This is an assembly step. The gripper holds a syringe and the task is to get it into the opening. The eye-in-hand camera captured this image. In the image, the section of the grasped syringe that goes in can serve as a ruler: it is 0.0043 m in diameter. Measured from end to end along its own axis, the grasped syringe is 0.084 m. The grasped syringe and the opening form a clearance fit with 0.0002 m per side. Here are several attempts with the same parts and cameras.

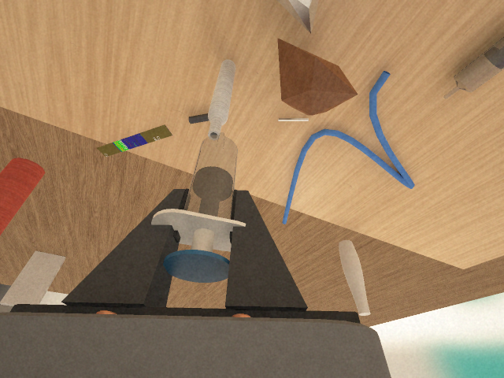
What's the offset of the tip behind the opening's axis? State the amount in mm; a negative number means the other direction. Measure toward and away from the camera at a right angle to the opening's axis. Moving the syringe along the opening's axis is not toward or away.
-3.4
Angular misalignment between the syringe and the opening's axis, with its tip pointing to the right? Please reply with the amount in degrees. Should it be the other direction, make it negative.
0
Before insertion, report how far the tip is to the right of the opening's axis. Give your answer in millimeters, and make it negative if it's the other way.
+4.8
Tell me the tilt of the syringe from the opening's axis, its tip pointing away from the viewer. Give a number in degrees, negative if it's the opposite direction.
0

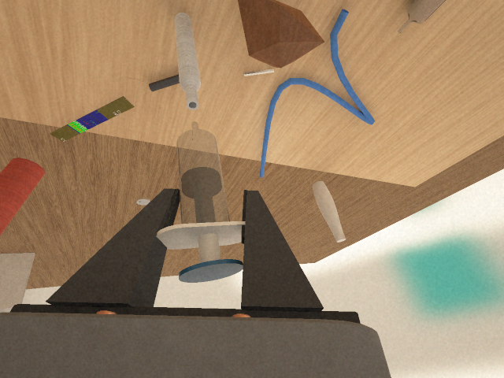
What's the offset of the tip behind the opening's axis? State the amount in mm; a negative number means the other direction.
+0.1
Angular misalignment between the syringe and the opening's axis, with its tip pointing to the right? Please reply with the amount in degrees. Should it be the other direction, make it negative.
0
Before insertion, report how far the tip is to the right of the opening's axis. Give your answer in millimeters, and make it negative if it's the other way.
-0.1
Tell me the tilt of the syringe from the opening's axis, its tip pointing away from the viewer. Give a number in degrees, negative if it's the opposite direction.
0
